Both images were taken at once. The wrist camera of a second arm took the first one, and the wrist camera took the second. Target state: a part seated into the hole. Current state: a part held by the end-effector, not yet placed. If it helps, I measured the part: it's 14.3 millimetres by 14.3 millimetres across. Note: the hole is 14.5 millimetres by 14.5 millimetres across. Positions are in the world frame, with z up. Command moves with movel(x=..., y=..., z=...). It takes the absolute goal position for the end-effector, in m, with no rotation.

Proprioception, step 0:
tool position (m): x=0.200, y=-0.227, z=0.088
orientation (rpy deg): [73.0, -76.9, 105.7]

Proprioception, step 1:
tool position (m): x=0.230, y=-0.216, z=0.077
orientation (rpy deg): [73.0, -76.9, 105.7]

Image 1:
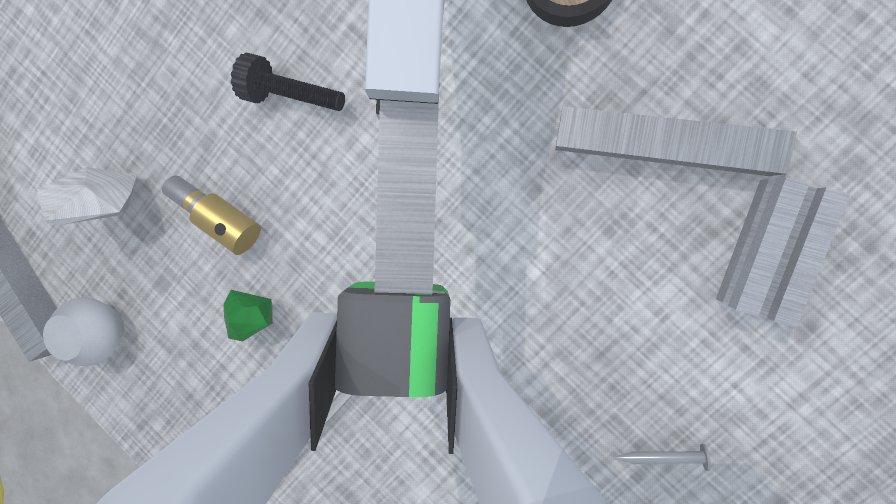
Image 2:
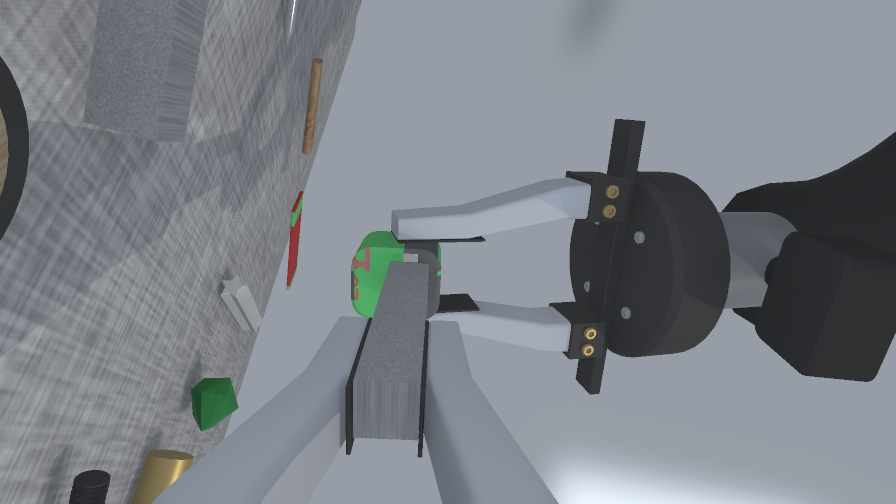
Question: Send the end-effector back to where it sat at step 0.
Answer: movel(x=0.200, y=-0.227, z=0.088)
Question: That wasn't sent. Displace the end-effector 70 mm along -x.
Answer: movel(x=0.160, y=-0.216, z=0.077)
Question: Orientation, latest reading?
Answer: [73.0, -76.9, 105.7]
